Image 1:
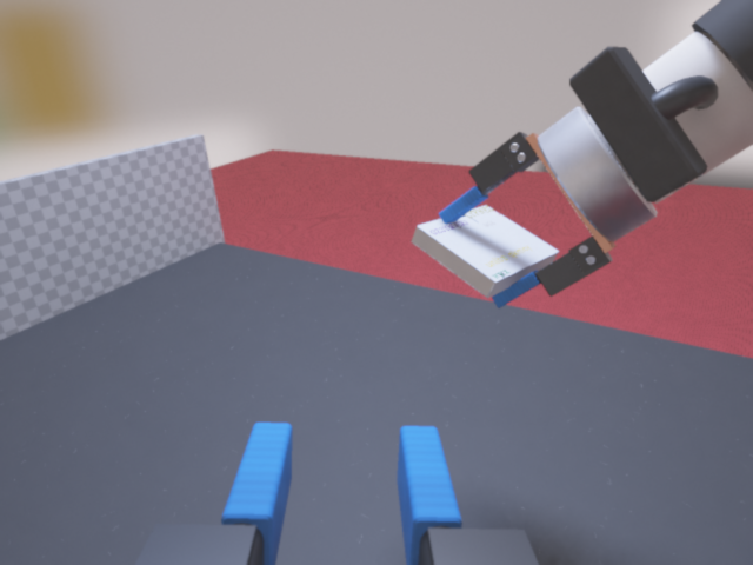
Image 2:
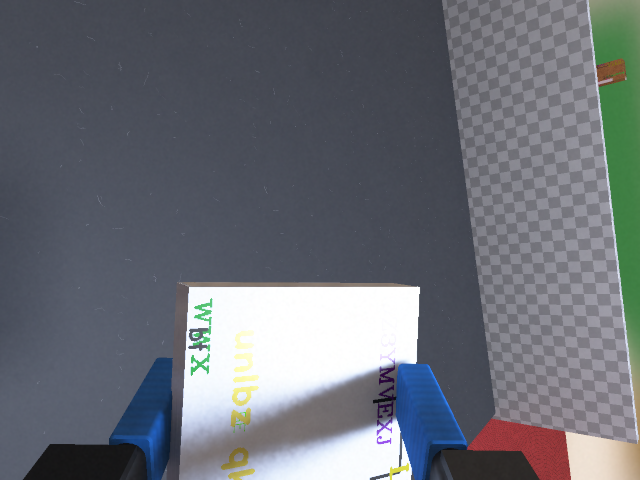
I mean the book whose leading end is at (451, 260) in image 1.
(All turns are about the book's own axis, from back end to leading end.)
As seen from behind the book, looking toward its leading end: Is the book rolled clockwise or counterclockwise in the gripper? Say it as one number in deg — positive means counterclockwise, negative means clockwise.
-26
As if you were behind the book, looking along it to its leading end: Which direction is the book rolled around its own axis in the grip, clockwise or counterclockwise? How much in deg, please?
Clockwise, 26°
